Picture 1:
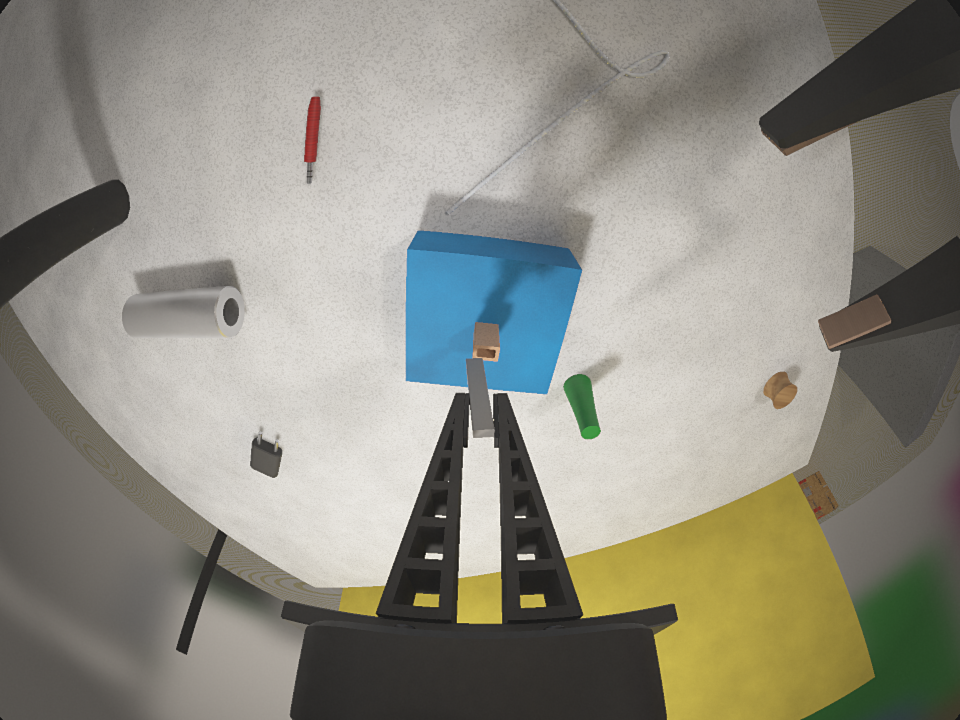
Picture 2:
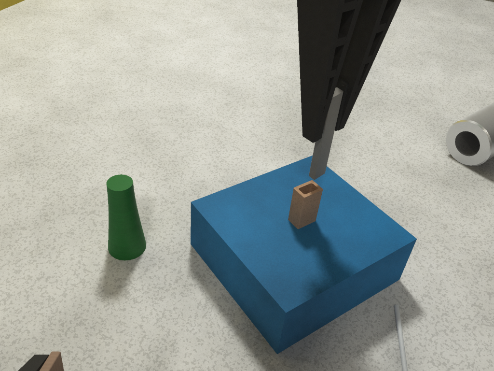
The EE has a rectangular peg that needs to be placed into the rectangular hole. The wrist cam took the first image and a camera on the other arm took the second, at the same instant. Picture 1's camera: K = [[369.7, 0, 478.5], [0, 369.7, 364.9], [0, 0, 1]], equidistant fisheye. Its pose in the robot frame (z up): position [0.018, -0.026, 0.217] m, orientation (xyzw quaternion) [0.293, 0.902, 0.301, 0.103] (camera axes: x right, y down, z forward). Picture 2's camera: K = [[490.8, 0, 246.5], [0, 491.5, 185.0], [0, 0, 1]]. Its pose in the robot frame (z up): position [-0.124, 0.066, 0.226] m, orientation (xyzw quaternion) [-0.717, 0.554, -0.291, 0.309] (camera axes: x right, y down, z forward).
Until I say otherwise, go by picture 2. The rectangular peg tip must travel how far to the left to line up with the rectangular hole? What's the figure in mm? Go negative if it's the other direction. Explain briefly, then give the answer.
Leading end at (316, 174), rectangular hole at (308, 188)
Gap along the axis ≈ 6.5 mm
Pushed straight in, it lands at (314, 183)
Its miss has a component of 5.5 px to the right
Scale that way ≈ 1.87 px/mm
Offset = 5.5 / 1.87 = 2.9 mm
Answer: 2.9
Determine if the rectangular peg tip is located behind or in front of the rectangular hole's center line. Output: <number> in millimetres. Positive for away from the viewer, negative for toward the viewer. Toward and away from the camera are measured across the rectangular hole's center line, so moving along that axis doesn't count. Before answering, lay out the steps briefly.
Picture 2: leading end at (316, 174), rectangular hole at (308, 188)
Picture 1: leading end at (474, 361), rectangular hole at (486, 353)
Let g be the gap along the axis, d the offset away from picture 2's camera, and s the offset to the right in picture 2
s ≈ 2.9 mm
In picture 2 it looks 8.4 mm out along the axis: 0.78 g + 0.63 d = 8.4
In picture 1 it looks -6.1 mm across the axis (right is positive): -0.83 d - 0.56 s = -6.1
Solving: g = 6.4 mm, d = 5.4 mm
Answer: 5.4
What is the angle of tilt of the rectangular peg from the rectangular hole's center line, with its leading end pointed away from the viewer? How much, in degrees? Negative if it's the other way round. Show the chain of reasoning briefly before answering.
If it were straight, the rectangular peg would be seen about 53° from end-on
It's seen about 46° from end-on
Its rear end leans 53 - 46 = 7° toward the viewer, so its leading end points away from the viewer
Answer: 7
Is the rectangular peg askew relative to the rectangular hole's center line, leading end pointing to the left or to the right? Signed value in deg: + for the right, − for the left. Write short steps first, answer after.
Leading end at (316, 174)
50 mm back along its center line: (332, 97)
If it were straight, that would be at (334, 91)
The difference has a component of 0.4 px to the left
At about 2.17 px/mm, that's 0.4 / 2.17 = 0.2 mm
Its rear end leans asin(0.2 / 50) = 0° that way
Answer: 0
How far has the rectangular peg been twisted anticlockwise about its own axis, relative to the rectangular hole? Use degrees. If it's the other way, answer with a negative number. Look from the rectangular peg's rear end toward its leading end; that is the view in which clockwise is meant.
7
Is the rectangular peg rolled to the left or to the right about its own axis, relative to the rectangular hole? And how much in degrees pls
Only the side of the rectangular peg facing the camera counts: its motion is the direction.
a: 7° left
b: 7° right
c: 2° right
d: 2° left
b
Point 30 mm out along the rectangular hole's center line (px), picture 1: (486, 391)
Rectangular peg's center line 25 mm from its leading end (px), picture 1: (478, 391)
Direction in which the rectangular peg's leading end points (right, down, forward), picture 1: [-0.08, -0.55, 0.83]
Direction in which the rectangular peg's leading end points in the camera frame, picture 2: [-0.05, 0.69, 0.72]
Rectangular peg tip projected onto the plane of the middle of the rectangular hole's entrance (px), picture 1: (474, 354)
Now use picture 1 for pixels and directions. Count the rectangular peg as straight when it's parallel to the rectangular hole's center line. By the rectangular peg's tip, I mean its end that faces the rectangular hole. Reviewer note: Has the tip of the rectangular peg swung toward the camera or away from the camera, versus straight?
The tip has swung 4° away from the camera.
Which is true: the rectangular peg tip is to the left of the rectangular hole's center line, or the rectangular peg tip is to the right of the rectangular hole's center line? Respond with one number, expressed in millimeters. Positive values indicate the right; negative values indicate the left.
-6.1
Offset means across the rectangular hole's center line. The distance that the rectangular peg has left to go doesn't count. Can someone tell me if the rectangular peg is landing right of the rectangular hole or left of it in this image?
It's landing left of it.
